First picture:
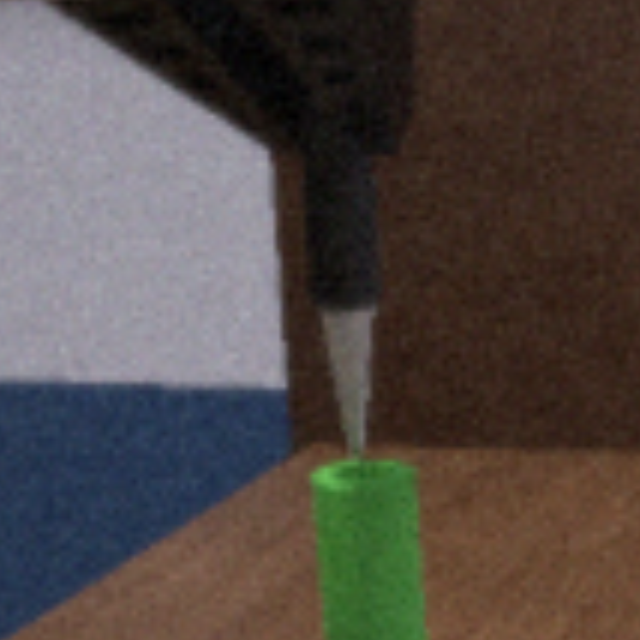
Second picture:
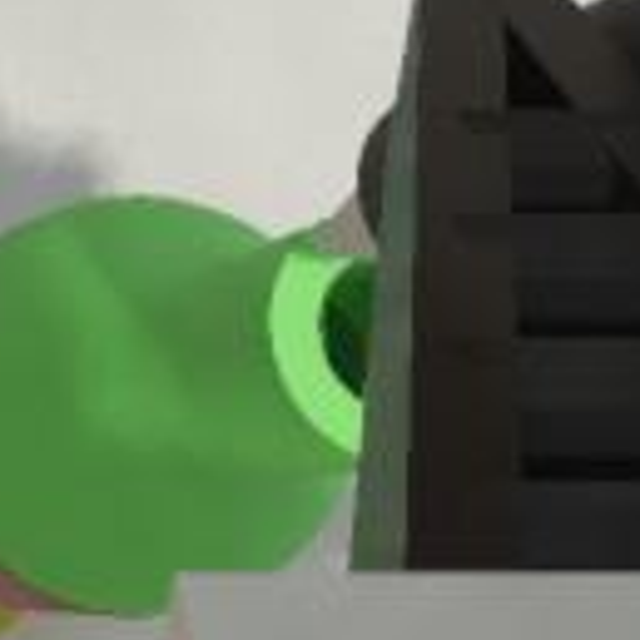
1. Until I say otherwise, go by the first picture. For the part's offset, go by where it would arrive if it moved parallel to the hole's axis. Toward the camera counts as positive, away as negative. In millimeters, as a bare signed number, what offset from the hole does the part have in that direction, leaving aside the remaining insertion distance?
-4.2
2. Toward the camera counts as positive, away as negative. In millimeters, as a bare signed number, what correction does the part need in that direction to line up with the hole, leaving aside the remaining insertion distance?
4.2
